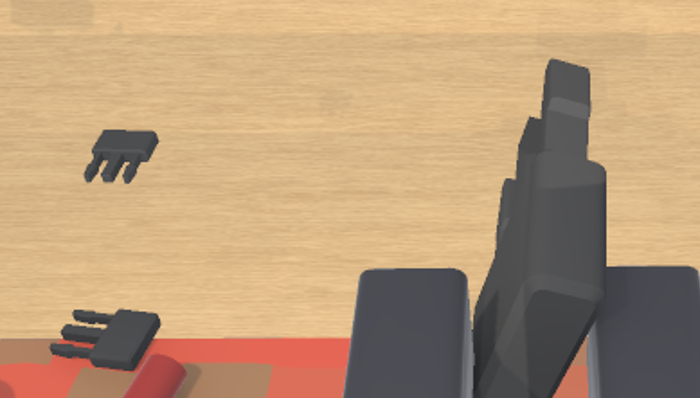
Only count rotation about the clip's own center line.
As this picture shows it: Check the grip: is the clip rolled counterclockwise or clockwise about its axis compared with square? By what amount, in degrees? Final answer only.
16.6° clockwise
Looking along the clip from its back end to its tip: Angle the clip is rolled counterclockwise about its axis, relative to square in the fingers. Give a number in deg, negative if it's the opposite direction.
-16.6
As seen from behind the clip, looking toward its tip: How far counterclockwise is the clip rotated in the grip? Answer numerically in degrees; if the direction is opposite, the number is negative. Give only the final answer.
-16.6
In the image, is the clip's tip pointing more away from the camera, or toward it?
Away
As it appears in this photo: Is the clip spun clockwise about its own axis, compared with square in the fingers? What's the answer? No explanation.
Yes
